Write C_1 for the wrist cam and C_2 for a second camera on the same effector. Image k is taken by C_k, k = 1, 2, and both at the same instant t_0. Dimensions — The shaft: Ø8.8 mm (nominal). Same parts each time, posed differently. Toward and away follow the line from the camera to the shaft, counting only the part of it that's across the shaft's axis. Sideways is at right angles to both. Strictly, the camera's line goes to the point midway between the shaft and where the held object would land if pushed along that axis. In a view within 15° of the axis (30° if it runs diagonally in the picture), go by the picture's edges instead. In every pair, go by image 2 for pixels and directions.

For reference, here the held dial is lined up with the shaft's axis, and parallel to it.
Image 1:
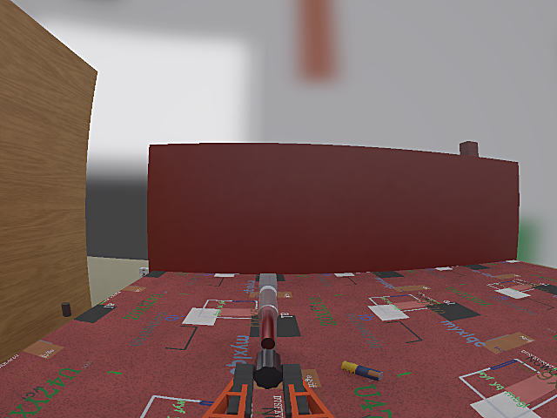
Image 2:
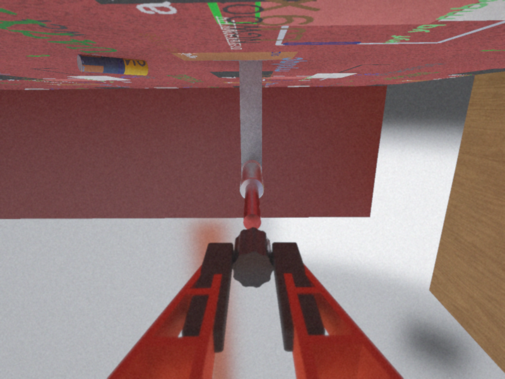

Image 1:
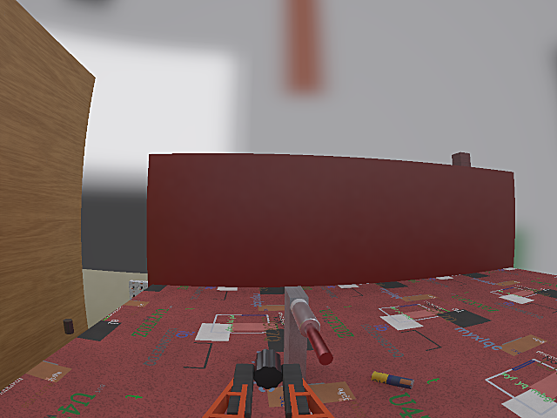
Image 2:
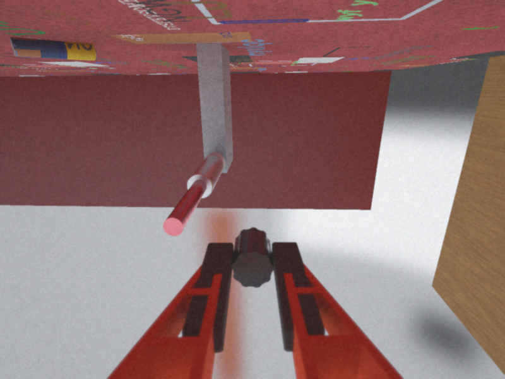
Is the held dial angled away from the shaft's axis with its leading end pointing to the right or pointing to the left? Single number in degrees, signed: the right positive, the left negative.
-2
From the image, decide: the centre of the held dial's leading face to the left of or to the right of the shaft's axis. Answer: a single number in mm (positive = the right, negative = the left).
33.9
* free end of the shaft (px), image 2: (173, 227)
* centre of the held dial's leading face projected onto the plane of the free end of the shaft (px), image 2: (252, 236)
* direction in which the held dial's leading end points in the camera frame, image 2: [0.00, -0.30, 0.95]

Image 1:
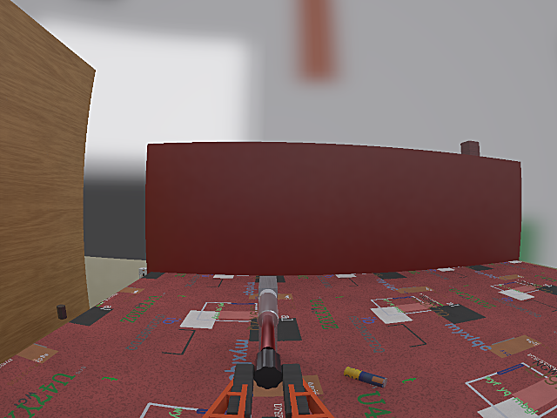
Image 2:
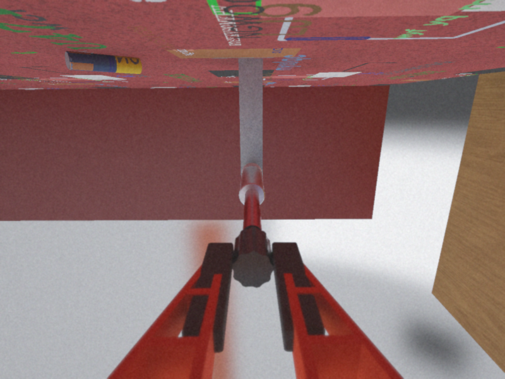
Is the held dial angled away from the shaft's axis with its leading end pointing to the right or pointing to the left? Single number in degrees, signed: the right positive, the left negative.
0
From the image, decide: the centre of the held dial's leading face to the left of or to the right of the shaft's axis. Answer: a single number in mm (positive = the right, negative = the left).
0.0
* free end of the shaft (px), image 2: (252, 234)
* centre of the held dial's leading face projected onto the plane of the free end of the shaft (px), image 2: (252, 234)
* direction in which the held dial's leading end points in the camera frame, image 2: [0.00, -0.30, 0.95]

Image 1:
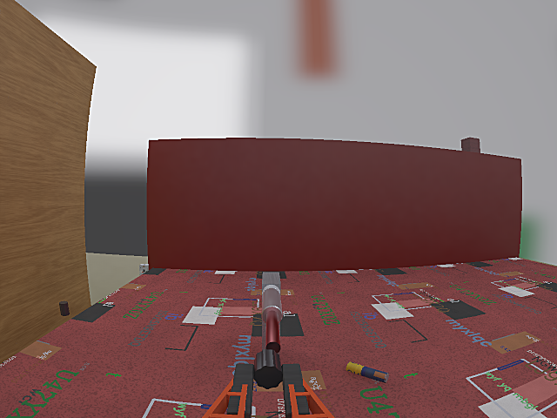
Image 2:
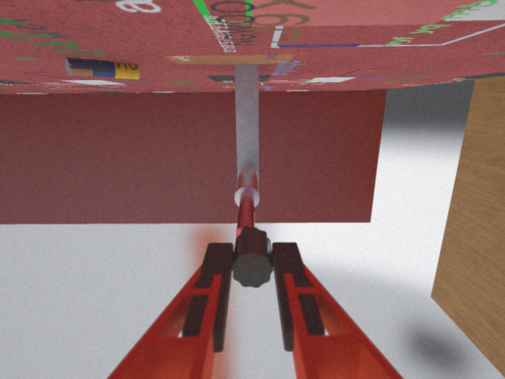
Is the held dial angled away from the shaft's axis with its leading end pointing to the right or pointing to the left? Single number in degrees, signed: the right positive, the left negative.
1
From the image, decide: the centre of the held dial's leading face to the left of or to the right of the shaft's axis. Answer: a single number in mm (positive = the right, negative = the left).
3.3
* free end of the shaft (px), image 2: (245, 234)
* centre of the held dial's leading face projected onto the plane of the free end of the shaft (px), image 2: (252, 231)
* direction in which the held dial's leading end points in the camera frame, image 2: [0.02, -0.32, 0.95]

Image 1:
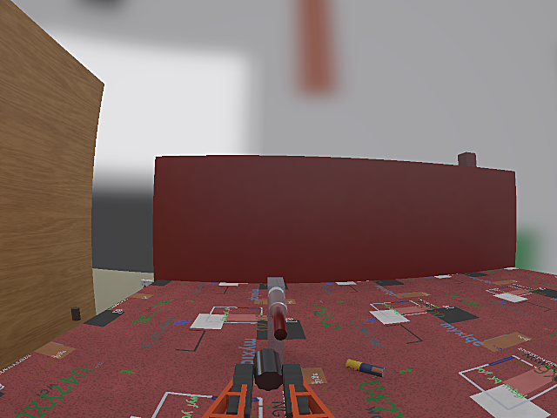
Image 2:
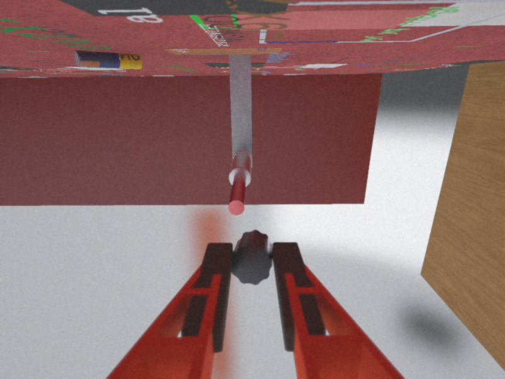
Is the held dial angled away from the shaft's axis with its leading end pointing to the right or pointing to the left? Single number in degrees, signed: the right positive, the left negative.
5
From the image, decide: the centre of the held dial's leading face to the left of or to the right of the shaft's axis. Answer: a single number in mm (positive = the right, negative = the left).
9.4
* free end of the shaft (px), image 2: (236, 207)
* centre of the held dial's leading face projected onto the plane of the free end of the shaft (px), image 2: (253, 209)
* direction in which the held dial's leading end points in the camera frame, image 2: [0.07, -0.12, 0.99]

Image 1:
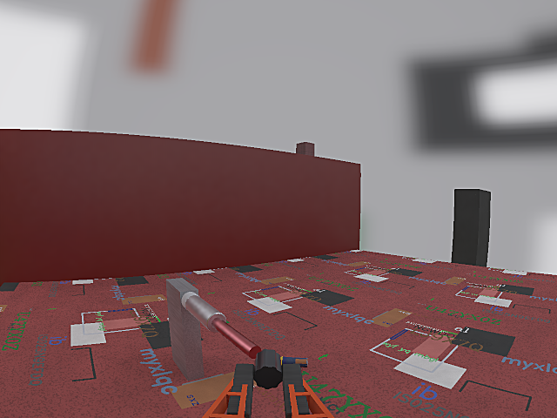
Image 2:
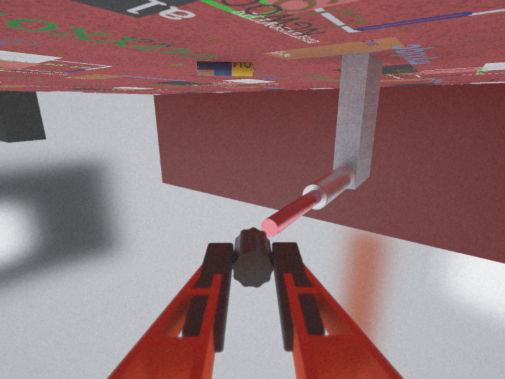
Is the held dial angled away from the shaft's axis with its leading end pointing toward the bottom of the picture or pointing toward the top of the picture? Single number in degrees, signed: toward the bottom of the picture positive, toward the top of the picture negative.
-23
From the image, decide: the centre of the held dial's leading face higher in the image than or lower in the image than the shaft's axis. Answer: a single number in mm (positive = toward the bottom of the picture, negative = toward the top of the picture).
1.1
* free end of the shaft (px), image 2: (269, 228)
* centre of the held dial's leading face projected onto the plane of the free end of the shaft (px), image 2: (269, 231)
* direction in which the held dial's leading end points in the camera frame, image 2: [0.00, -0.30, 0.95]
